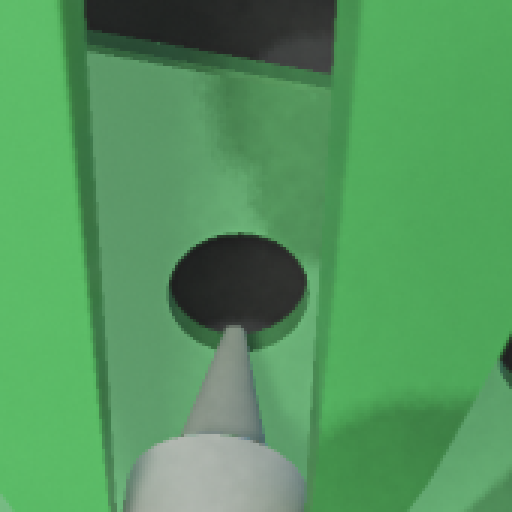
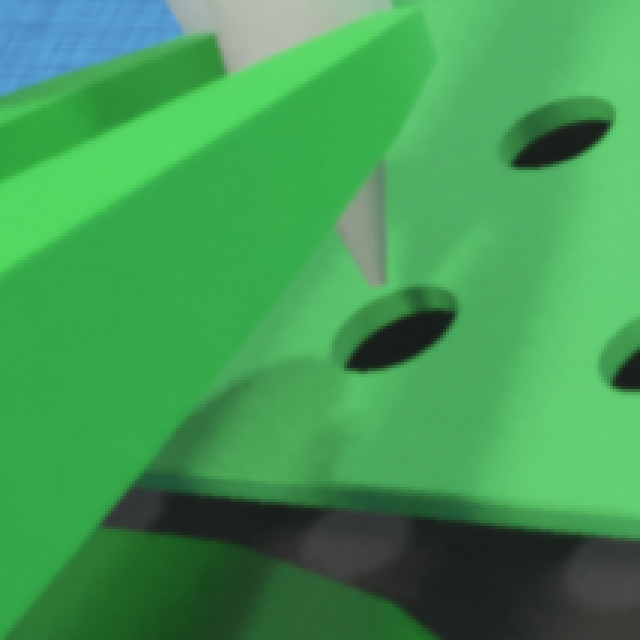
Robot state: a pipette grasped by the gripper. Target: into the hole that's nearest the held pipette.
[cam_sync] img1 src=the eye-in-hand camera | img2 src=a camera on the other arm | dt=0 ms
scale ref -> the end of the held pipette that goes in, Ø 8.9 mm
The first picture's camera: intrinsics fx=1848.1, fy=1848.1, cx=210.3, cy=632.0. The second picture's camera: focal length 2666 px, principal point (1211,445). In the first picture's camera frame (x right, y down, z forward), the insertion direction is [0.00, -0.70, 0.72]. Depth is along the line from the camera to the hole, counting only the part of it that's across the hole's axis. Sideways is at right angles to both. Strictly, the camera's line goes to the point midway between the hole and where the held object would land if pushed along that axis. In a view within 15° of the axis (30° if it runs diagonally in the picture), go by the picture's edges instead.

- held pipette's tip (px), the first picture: (234,333)
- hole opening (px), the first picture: (238,294)
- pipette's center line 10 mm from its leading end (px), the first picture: (224,424)
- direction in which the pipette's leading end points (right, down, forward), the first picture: [0.09, -0.84, 0.54]
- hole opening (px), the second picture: (394,328)
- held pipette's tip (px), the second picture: (378,283)
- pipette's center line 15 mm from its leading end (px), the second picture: (335,130)
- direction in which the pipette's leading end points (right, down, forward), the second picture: [0.10, 0.87, 0.49]
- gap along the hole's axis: 4.8 mm
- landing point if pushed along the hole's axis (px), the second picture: (400,323)
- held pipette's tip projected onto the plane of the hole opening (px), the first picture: (234,301)
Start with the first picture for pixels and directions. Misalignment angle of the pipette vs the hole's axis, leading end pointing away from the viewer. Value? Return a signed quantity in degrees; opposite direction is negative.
-13
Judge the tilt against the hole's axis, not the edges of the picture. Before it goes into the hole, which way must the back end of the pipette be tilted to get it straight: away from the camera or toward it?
The back end must be tilted 13° toward the camera.
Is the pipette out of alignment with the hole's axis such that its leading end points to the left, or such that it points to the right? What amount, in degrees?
right, 5 deg
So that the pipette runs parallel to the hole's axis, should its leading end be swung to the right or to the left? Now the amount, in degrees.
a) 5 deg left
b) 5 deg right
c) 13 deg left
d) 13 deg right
a
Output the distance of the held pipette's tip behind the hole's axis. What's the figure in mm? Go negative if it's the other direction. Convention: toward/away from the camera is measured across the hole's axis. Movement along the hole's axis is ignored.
0.7
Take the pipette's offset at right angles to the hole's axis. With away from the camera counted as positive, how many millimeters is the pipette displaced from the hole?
0.7 mm
